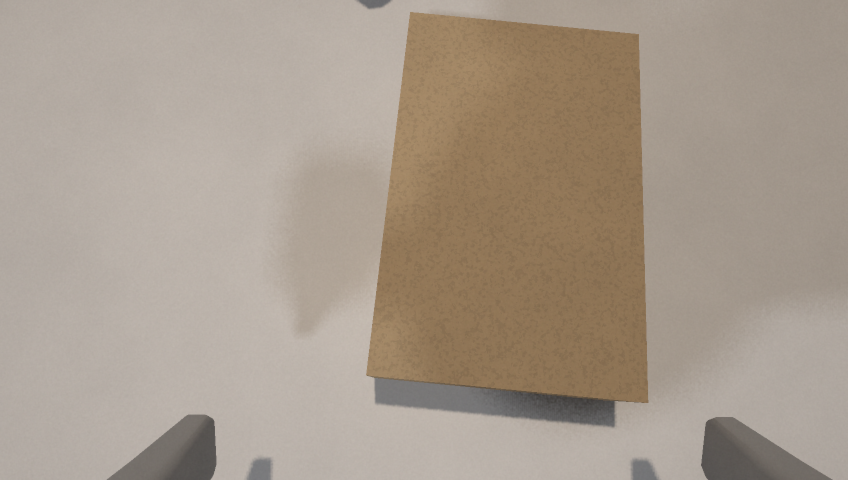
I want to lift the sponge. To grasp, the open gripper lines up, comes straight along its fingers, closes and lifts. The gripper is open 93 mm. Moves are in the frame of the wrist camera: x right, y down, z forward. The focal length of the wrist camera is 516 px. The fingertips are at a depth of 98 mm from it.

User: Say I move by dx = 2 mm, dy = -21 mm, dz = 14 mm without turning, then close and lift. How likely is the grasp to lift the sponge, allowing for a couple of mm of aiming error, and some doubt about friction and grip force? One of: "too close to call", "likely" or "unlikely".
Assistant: unlikely

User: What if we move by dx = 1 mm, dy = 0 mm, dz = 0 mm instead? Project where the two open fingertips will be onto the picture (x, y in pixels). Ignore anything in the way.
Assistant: (222, 442) and (710, 444)

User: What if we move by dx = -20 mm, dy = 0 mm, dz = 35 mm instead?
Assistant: (193, 389) and (555, 391)
